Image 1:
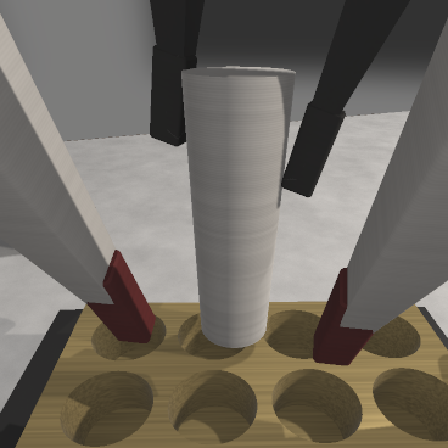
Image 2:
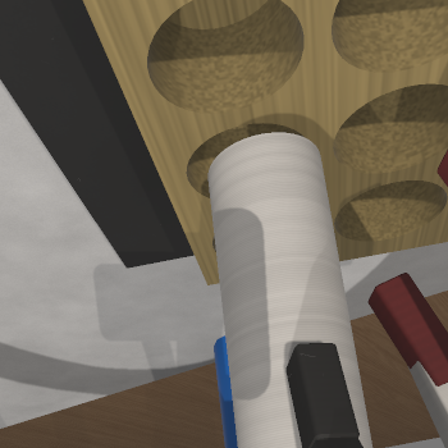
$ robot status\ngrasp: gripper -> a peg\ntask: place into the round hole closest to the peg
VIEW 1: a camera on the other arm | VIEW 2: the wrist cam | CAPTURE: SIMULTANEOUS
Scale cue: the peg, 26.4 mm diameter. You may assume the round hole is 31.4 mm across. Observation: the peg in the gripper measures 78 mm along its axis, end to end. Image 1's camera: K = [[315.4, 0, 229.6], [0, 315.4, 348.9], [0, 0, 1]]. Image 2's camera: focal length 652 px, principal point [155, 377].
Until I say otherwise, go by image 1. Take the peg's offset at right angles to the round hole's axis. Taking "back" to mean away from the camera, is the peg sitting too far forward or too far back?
too far forward

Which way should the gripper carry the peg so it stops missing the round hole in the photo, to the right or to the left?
It should carry it to the left.
